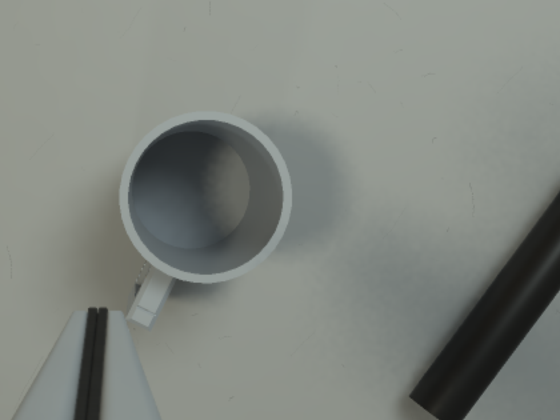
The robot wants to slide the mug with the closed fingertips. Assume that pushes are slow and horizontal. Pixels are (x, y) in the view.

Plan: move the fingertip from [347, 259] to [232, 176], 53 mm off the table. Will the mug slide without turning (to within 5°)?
No.
